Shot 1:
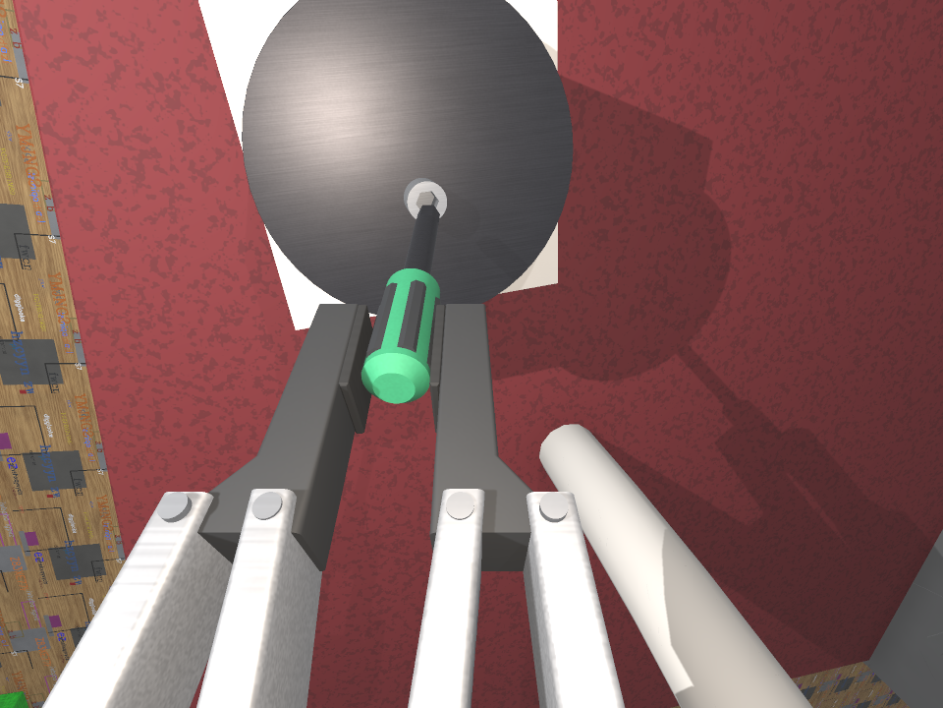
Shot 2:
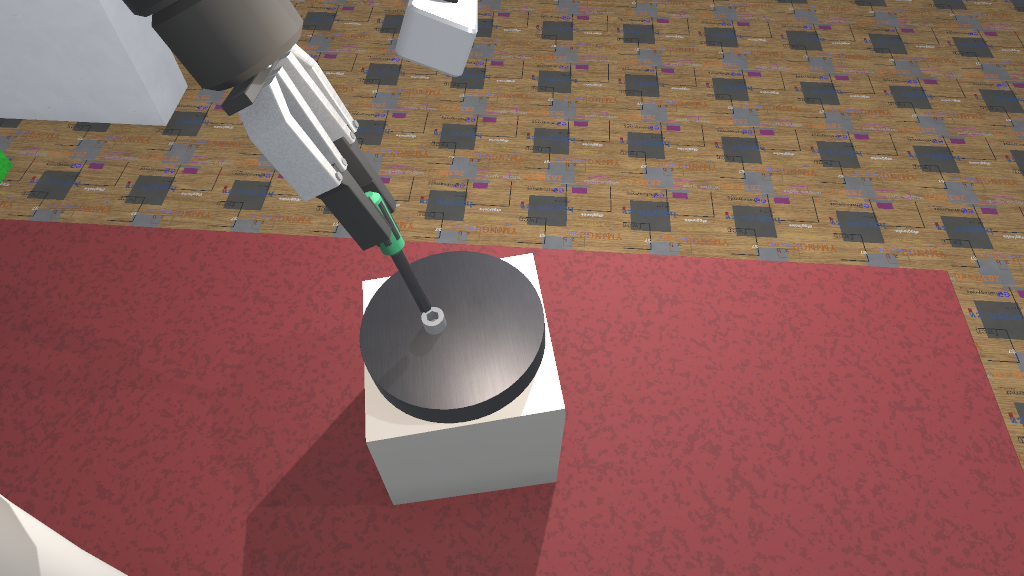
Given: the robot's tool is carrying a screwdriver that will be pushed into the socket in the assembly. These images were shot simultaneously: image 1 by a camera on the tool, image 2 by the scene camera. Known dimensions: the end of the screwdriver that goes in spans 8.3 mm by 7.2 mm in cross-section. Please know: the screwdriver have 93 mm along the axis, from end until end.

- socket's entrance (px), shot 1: (427, 202)
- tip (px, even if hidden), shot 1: (428, 213)
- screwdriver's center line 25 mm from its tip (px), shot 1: (422, 244)
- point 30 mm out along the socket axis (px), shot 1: (442, 217)
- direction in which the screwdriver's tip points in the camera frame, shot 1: [0.00, -0.63, 0.78]
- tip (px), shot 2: (426, 309)
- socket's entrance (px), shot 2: (432, 316)
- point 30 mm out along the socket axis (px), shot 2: (424, 291)
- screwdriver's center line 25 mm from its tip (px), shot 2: (411, 281)
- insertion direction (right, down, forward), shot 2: [0.08, 0.57, 0.81]
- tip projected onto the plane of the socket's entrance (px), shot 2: (428, 315)
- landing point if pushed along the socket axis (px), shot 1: (425, 210)

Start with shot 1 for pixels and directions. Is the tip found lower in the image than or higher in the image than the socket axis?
lower

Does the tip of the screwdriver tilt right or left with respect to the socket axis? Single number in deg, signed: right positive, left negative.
14.8

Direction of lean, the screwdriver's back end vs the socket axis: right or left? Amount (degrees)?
14.8° left

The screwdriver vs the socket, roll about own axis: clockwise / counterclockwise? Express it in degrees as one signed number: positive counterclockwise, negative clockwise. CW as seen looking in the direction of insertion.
-3.3

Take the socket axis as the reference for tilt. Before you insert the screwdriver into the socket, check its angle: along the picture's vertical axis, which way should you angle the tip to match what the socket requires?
Down

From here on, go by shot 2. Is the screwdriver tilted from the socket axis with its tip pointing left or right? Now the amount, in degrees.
7.8° right

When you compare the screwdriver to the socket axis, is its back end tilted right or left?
left
